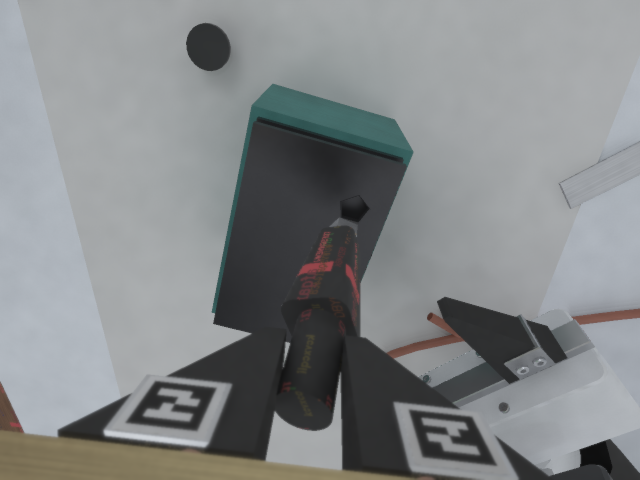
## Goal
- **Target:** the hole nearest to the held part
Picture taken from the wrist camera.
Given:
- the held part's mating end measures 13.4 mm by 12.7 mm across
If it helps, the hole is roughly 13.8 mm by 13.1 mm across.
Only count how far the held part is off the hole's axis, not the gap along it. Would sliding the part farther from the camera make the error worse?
No
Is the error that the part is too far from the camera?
No
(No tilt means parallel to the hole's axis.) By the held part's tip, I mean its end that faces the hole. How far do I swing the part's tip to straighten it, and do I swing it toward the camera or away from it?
8°, away from the camera
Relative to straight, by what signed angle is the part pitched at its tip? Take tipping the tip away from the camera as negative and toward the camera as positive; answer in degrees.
+8°
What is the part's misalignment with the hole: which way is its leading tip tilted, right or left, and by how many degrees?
Right, 9 degrees
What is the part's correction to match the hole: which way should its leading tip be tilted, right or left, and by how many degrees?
Left, 9 degrees
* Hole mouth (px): (353, 209)
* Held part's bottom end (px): (343, 230)
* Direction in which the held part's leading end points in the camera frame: [0.20, -0.60, 0.77]
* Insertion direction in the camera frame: [0.06, -0.48, 0.88]
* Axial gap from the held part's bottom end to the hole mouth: 25.1 mm
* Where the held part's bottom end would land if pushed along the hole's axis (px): (342, 206)
